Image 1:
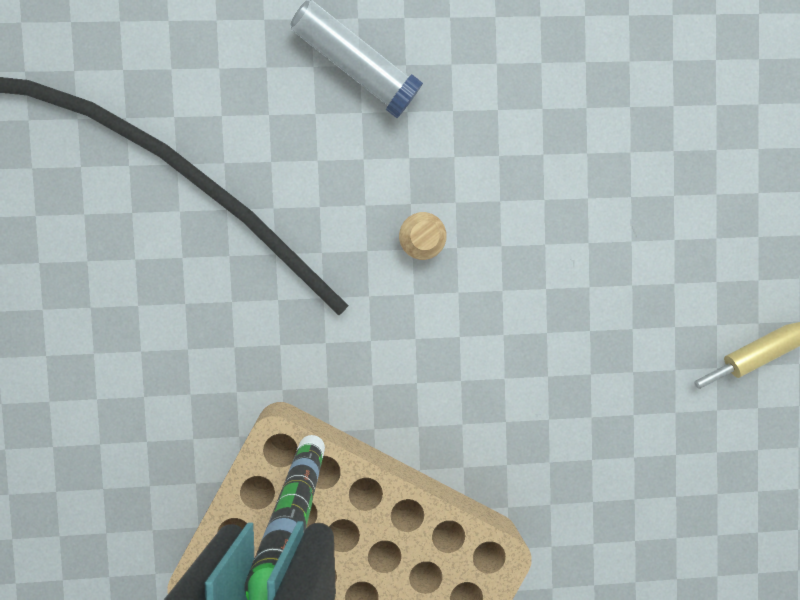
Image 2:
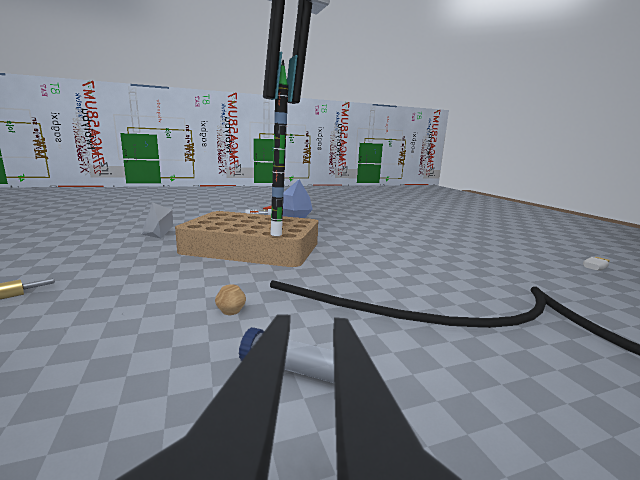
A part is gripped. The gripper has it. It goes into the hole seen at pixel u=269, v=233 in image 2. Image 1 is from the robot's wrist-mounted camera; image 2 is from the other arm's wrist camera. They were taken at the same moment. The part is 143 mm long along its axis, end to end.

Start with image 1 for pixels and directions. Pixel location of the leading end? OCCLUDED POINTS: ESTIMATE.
(311, 447)
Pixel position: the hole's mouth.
(323, 472)
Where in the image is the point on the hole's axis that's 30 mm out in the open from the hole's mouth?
(320, 498)
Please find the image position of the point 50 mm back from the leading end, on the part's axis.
(300, 484)
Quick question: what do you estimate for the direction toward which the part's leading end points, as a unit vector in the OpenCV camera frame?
[-0.05, -0.04, 1.00]
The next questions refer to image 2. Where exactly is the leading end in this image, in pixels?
(276, 235)
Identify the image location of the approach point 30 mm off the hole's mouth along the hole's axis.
(269, 201)
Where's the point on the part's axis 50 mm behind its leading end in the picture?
(278, 179)
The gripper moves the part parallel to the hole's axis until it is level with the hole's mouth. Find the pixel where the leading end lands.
(276, 236)
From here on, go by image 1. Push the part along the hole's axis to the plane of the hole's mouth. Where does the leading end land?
(312, 446)
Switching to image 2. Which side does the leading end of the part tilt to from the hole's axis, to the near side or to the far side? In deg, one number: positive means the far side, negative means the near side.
2
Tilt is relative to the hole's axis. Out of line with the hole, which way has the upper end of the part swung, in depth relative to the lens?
Toward the lens
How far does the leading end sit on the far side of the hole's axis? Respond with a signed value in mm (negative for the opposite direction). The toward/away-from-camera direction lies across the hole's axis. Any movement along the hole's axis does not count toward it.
-10
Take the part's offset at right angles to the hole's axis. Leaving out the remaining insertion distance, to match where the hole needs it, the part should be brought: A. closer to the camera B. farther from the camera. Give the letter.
B
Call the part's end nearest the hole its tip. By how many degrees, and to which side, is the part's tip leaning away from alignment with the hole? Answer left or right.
2 degrees, left
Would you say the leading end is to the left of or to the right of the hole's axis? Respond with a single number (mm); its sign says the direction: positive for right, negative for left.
6
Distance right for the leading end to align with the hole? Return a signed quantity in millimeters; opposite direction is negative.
-6
